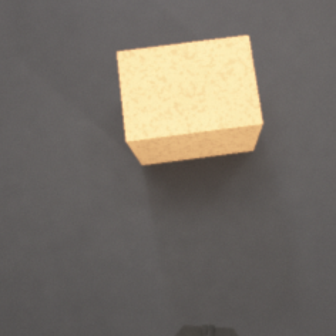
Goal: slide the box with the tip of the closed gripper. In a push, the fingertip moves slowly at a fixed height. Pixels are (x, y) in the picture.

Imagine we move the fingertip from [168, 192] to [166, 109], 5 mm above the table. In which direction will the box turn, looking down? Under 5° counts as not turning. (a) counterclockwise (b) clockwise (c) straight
b
